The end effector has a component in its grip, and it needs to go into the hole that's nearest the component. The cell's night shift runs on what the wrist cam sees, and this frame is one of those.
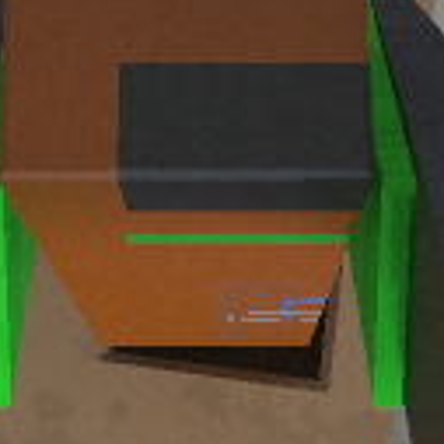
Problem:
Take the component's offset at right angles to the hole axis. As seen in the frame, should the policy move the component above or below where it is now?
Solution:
Below
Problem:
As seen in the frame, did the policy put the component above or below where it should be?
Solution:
Above
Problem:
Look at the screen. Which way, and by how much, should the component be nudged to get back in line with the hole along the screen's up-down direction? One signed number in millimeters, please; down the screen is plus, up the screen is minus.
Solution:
+1 mm
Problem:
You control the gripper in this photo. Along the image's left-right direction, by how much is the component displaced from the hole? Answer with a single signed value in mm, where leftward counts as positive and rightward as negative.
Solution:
+2 mm
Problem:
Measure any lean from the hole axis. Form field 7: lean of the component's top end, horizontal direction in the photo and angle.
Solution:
Right, 5°
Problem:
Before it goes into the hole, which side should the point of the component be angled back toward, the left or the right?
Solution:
It should be angled back toward the right.
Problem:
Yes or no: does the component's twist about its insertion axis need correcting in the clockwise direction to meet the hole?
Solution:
Yes
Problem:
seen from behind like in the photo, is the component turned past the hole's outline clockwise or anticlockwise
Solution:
anticlockwise
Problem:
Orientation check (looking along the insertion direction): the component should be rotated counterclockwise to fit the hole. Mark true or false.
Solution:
False
